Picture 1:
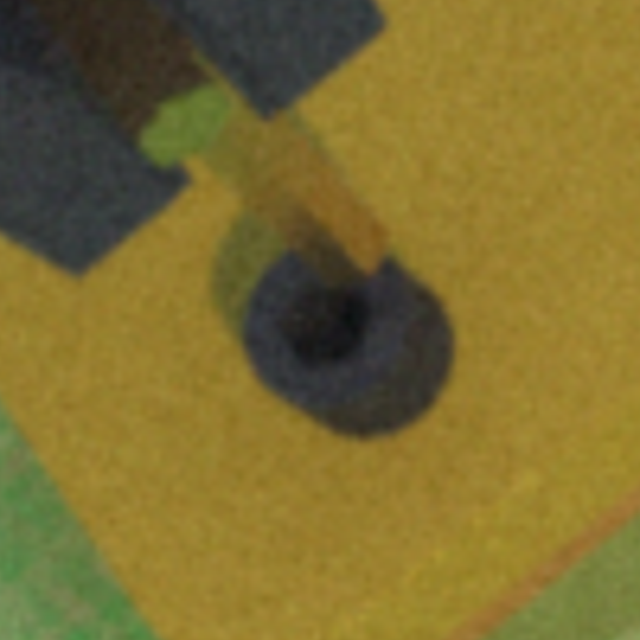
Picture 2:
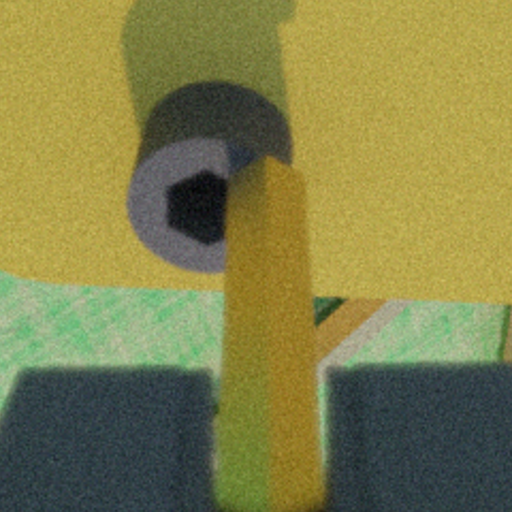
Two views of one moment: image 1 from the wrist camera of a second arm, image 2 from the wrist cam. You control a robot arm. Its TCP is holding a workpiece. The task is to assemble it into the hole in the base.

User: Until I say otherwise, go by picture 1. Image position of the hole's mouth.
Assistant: (325, 320)
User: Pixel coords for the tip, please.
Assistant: (349, 246)
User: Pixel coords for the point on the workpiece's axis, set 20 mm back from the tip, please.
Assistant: (242, 136)
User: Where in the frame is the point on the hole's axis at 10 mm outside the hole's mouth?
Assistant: (271, 282)
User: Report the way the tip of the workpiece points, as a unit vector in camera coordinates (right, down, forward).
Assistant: [0.40, 0.37, 0.84]
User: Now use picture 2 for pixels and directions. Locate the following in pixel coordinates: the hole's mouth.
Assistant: (207, 208)
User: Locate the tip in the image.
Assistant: (267, 191)
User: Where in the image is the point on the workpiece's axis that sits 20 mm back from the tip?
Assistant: (268, 344)
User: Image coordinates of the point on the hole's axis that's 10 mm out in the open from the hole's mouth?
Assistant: (195, 286)
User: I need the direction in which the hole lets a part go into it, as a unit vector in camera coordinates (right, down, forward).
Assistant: [0.05, -0.49, 0.87]
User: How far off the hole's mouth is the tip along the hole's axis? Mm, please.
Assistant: 1.3 mm
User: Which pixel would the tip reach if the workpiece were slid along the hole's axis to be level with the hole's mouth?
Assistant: (268, 182)
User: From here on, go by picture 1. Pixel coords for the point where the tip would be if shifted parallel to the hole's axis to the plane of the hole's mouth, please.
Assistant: (356, 251)
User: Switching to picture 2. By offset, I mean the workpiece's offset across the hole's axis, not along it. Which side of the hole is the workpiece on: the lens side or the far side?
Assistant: the lens side
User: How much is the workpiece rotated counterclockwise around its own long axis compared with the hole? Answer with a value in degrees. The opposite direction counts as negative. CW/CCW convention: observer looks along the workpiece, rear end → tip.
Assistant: 1
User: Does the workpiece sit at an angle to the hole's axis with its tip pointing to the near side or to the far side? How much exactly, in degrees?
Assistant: 5 deg to the far side
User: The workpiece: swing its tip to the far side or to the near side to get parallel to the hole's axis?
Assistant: near side
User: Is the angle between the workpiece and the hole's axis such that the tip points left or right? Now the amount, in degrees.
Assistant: 3 deg left
